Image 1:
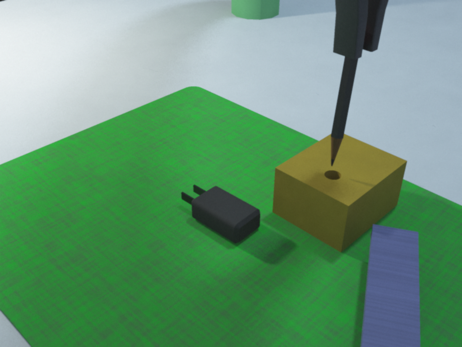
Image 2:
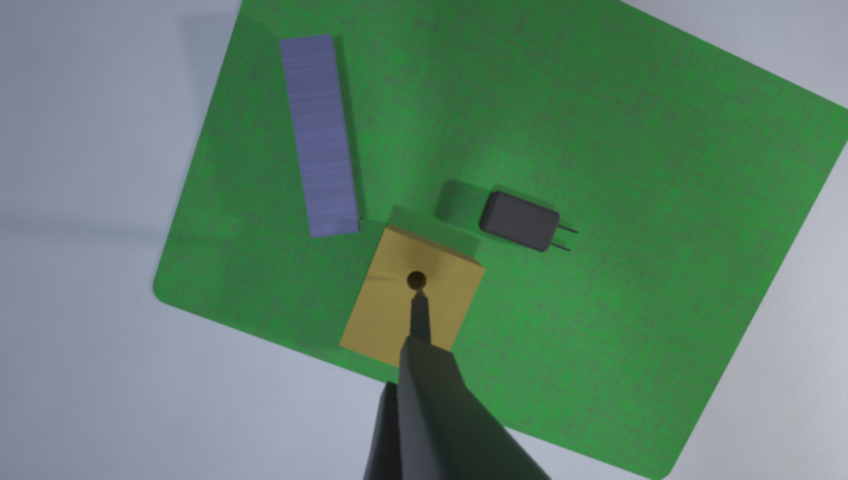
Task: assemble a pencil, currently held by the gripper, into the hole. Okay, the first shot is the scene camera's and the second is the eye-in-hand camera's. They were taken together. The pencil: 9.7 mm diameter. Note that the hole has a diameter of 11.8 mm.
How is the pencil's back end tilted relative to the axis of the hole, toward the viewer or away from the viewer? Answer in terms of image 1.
Away
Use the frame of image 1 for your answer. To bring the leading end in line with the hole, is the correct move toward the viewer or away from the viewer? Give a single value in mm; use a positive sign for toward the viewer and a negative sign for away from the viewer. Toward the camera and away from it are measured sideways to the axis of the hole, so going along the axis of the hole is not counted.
1.9
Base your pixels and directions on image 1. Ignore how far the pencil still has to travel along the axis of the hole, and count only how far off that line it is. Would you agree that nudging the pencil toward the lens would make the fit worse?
No
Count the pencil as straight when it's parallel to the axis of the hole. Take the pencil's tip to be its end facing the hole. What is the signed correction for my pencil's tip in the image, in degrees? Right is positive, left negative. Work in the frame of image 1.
2°
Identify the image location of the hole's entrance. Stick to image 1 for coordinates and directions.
(332, 174)
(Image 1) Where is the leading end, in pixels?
(331, 165)
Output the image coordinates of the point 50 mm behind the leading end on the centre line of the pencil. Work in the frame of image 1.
(344, 98)
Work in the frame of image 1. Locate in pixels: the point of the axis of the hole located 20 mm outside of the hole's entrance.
(336, 150)
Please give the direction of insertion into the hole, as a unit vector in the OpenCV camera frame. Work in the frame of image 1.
[0.00, 0.82, 0.57]
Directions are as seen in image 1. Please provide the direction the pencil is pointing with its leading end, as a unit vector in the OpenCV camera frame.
[-0.07, 0.88, 0.46]
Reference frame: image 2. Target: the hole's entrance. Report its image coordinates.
(416, 280)
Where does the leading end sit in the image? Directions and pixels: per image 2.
(420, 286)
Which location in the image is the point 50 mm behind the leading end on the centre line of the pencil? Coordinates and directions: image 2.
(420, 329)
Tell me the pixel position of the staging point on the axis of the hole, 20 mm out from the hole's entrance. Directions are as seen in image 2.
(417, 289)
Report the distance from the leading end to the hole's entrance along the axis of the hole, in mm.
6.2 mm
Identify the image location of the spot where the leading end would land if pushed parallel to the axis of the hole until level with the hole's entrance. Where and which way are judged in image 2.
(419, 283)
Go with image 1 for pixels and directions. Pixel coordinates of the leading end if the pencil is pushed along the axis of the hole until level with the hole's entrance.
(330, 173)
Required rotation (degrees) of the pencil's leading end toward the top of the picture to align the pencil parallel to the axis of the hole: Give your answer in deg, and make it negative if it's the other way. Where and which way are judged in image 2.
-8
